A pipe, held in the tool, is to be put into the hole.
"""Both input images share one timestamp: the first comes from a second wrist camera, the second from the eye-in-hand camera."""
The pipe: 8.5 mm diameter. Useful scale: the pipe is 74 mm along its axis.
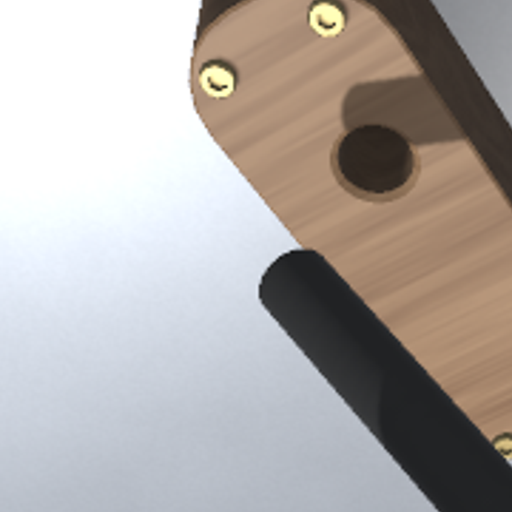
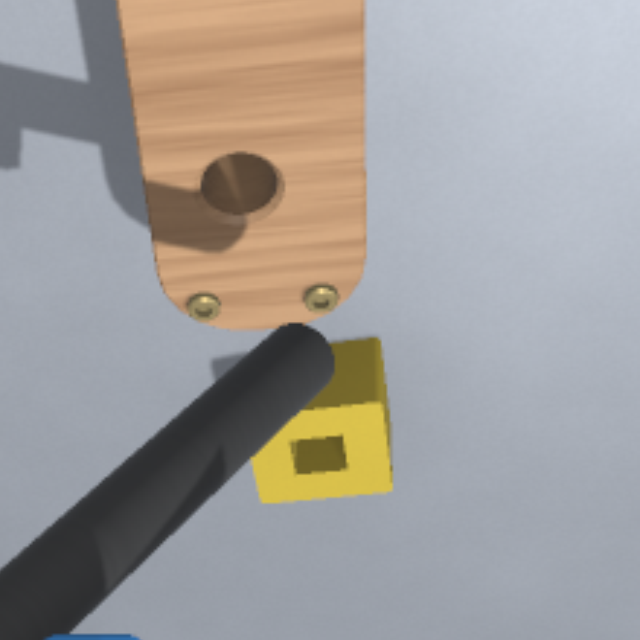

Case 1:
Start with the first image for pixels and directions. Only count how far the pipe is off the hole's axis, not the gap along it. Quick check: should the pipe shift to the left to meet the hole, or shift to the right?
It should shift to the right.

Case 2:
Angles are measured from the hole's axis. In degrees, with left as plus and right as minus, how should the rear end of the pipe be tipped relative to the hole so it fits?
+32°

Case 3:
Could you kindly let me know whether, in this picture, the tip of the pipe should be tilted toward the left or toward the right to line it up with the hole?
The tip should be tilted toward the right.
